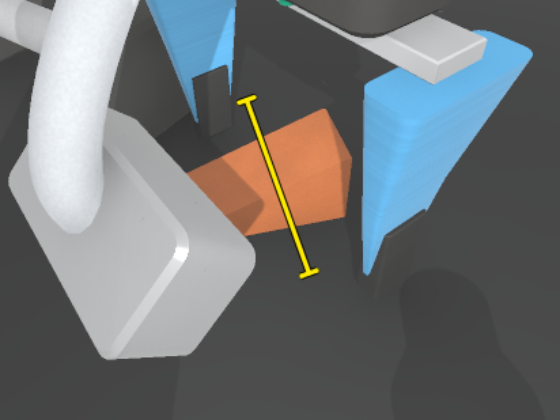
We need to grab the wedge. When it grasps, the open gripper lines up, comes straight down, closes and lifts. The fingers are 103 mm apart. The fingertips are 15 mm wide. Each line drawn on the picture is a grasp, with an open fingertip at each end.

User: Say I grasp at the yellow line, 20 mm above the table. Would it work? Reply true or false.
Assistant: true
